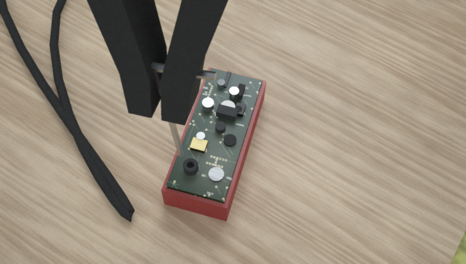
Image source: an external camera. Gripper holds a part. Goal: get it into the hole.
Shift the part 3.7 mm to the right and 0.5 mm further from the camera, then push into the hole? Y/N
No. Tilt the part's back end 4.6° to the right, pivoting on its tip. Twist it 2.2° clockwise, as seen from its back end. Then make that move, and guide it straight in.
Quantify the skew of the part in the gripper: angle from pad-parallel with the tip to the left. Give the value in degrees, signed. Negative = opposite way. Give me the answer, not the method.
-5.0
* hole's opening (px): [190, 164]
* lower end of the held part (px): [181, 154]
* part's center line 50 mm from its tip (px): [161, 88]
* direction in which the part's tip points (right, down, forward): [0.06, 0.53, 0.85]
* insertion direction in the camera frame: [-0.02, 0.51, 0.86]
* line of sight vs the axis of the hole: 27.3°
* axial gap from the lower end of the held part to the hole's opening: 12.1 mm
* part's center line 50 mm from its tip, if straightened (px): [173, 90]
